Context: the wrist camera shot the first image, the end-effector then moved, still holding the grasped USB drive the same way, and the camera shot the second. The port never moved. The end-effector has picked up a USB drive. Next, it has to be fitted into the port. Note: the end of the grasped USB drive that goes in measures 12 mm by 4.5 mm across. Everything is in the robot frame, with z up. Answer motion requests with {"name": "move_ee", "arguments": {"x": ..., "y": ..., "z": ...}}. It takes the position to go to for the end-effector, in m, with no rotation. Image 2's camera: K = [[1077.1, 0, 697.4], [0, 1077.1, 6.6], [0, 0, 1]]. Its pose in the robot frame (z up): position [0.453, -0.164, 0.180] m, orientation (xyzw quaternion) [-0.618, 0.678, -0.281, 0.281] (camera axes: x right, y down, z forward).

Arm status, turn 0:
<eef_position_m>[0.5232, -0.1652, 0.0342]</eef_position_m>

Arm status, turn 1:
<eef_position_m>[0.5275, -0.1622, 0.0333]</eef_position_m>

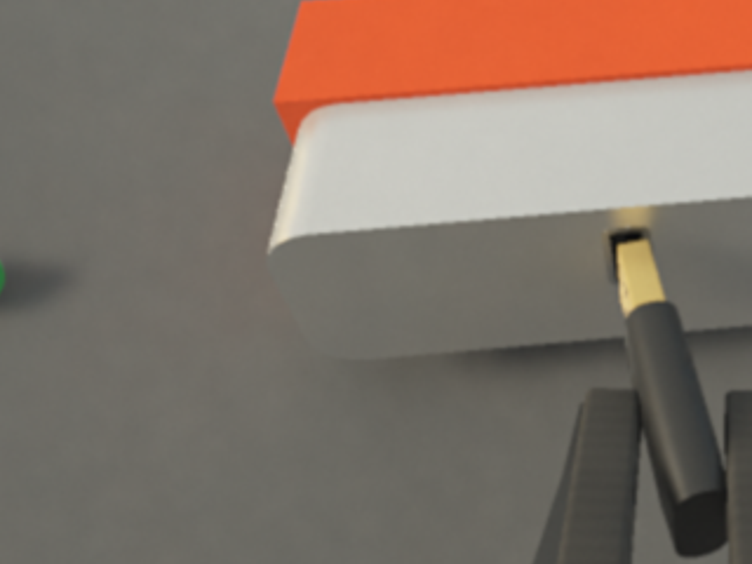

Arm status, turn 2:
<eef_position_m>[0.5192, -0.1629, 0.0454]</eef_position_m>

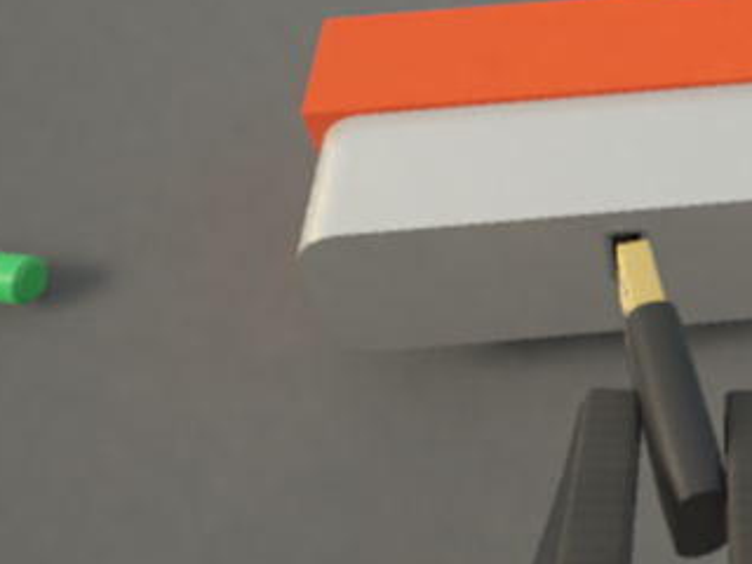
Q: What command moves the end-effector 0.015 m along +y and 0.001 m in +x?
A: {"name": "move_ee", "arguments": {"x": 0.5202, "y": -0.1479, "z": 0.0454}}
